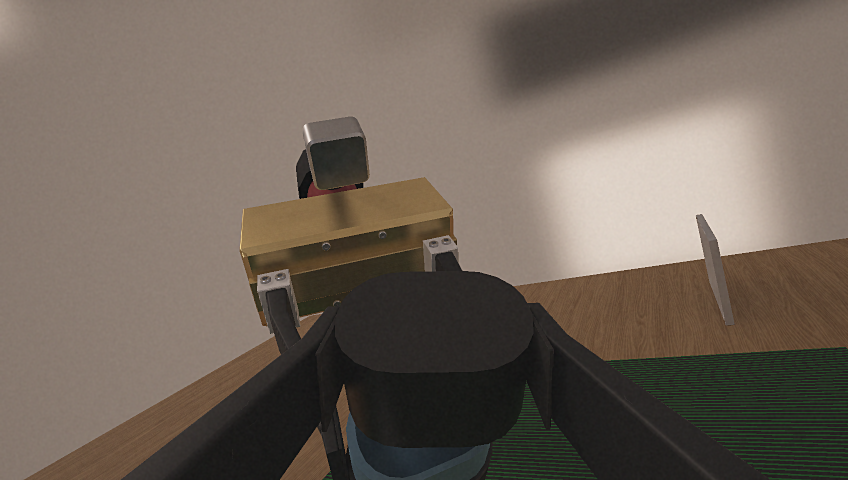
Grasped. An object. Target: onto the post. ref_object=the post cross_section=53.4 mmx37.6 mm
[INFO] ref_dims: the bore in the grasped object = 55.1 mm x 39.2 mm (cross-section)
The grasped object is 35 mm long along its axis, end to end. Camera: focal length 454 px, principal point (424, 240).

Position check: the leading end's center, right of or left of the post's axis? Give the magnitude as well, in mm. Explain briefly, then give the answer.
Leading end at (434, 389), post at (421, 420)
Gap along the axis ≈ 15.3 mm
Pushed straight on, it lands at (433, 411)
Its miss has a component of 11.0 px right
Scale that way ≈ 2.77 px/mm
Offset = 11.0 / 2.77 = 4.0 mm
So: 4.0 mm right

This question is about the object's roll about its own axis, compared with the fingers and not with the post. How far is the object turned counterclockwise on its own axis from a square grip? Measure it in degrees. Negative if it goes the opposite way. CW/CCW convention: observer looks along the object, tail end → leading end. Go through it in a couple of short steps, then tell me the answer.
Across its leading end, its midline runs from (349, 390) to (520, 388)
Square in the fingers, that would run from (349, 390) to (520, 388)
So it's rolled about 0°
So: 0

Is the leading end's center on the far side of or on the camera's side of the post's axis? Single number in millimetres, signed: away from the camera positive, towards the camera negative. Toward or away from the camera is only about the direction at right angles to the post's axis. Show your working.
Leading end at (434, 389), post at (421, 420)
Gap along the axis ≈ 15.3 mm
Pushed straight on, it lands at (433, 411)
Its miss has a component of 9.0 px away from the camera
Scale that way ≈ 2.64 px/mm
Offset = 9.0 / 2.64 = 3.4 mm
So: 3.4

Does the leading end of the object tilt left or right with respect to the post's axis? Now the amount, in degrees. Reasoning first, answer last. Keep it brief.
Leading end at (434, 389)
30 mm back along its center line: (433, 326)
If it were straight, that would be at (439, 336)
The difference has a component of 6.2 px left
At about 3.33 px/mm, that's 6.2 / 3.33 = 1.9 mm
Its tail end leans asin(1.9 / 30) = 4° that way, so its leading end points right
So: 4° right

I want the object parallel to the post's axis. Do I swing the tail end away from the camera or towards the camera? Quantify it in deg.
7° towards

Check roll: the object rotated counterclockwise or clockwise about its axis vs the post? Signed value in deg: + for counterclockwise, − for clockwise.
-23

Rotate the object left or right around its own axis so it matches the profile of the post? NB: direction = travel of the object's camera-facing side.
right

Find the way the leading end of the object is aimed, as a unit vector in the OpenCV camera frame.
[0.03, 0.83, 0.56]

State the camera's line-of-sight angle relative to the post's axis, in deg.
27
